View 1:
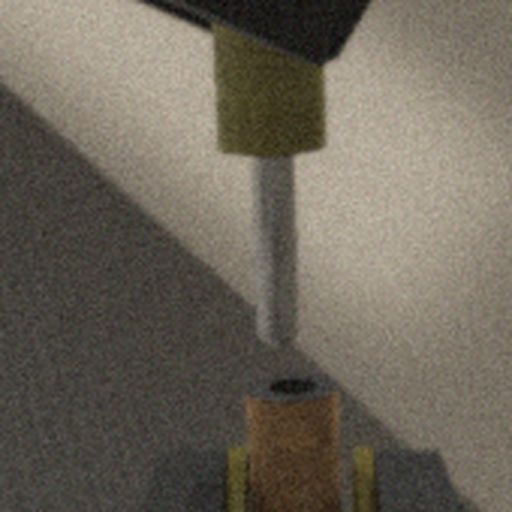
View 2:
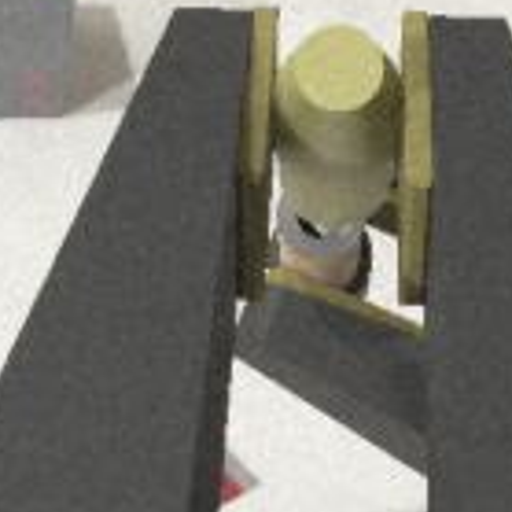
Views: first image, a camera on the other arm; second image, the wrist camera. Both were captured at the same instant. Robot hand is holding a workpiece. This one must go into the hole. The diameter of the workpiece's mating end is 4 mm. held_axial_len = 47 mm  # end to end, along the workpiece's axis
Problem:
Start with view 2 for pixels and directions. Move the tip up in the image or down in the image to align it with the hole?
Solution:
Up
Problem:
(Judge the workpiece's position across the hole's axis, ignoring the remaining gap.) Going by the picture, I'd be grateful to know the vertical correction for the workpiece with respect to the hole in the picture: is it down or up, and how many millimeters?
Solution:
Up, 1.5 mm
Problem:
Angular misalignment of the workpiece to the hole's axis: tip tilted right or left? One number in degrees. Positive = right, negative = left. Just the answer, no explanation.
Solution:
0
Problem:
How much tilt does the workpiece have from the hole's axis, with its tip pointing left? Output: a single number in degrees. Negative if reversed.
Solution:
0
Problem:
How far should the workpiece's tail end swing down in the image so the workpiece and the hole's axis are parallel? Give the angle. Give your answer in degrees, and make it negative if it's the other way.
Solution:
0
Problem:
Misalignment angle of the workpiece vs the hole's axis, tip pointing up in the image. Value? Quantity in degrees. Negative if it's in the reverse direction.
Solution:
0
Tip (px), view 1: [279, 339]
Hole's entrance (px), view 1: [292, 386]
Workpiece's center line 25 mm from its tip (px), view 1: [269, 70]
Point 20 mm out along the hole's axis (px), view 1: [284, 178]
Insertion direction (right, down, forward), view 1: [0.03, 0.98, 0.19]
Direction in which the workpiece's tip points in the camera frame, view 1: [0.03, 0.98, 0.19]
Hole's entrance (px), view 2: [320, 214]
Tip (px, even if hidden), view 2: [333, 218]
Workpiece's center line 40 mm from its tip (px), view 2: [338, 95]
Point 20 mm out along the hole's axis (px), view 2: [320, 162]
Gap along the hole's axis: 5.1 mm
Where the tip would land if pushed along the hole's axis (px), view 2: [332, 230]
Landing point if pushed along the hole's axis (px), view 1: [281, 392]
